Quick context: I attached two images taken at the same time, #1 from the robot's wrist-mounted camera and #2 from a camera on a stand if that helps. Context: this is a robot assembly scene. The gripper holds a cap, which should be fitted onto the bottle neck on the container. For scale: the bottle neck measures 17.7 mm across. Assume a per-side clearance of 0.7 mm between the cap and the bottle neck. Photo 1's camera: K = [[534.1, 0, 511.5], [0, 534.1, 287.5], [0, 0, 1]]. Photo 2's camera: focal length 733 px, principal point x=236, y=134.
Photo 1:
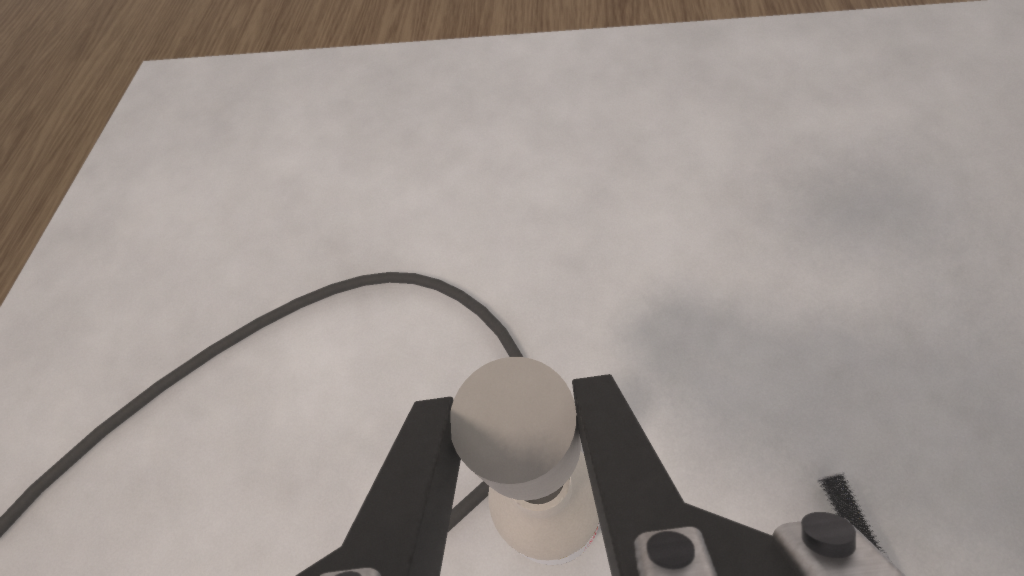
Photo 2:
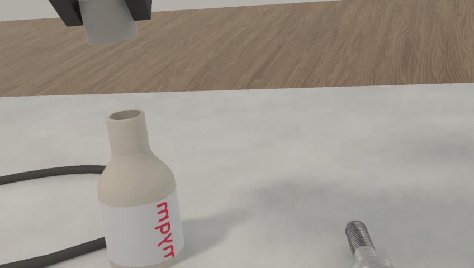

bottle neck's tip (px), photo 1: x=537, y=474
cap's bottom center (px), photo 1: x=526, y=442
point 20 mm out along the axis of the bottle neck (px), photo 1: x=531, y=458
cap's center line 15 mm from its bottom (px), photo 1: x=515, y=422
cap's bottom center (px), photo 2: x=113, y=38
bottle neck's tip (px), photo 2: x=125, y=114
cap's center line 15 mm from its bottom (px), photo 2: x=106, y=4
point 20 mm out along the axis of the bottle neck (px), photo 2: x=118, y=72
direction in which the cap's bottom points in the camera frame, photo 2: [0.15, 0.94, 0.32]
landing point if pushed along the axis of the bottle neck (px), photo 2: x=125, y=114
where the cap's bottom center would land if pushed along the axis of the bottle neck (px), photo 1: x=537, y=474
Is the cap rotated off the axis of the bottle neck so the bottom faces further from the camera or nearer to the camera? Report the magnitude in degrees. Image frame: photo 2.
nearer, 0.7°
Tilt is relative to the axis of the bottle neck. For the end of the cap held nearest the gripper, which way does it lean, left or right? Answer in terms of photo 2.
left
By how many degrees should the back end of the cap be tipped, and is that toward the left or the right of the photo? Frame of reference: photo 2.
2.4°, toward the right.
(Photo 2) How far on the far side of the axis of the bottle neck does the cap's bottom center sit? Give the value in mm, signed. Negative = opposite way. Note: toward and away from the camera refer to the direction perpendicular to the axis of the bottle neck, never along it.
0
